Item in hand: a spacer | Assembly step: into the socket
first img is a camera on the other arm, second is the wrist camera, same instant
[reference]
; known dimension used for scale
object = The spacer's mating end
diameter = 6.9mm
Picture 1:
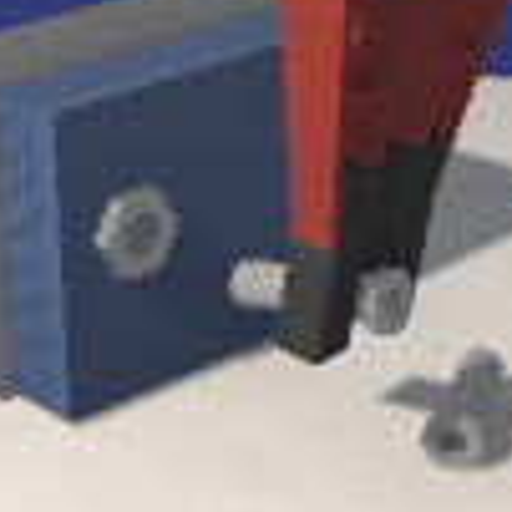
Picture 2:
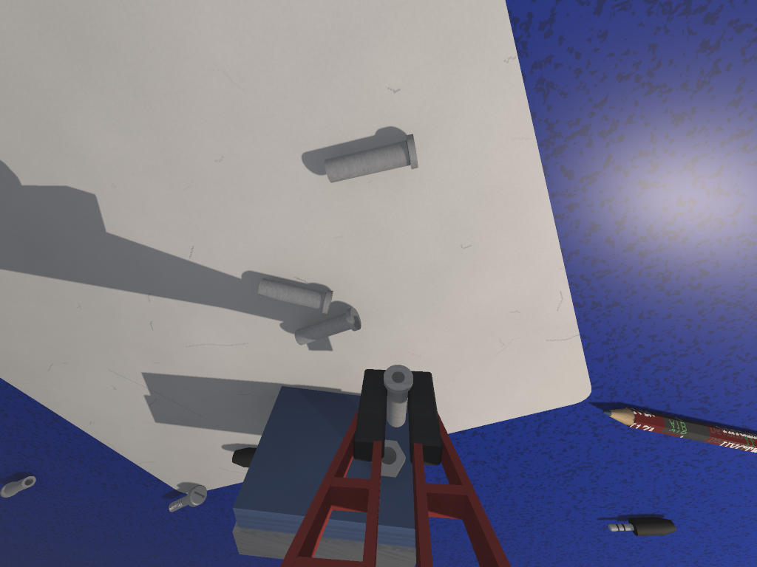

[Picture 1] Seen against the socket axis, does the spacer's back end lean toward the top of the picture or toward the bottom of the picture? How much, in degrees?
11° up
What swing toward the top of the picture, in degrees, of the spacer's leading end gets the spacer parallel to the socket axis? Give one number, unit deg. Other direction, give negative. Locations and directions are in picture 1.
11
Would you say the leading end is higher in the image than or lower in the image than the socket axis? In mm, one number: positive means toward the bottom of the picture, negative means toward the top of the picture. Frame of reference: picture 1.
0.8
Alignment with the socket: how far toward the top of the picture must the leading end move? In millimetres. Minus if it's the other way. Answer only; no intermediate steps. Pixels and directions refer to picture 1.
0.8
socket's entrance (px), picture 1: [143, 235]
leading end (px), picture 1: [246, 282]
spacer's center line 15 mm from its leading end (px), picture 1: [327, 293]
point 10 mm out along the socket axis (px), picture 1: [186, 252]
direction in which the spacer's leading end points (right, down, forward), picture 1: [-0.67, -0.17, 0.73]
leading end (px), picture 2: [396, 417]
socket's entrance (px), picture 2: [387, 455]
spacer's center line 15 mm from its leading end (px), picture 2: [397, 396]
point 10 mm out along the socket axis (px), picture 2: [391, 441]
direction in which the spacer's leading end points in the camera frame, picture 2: [0.01, 0.77, 0.64]
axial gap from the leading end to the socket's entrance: 23.2 mm
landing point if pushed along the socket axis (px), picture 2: [387, 452]
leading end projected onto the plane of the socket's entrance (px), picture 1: [143, 241]
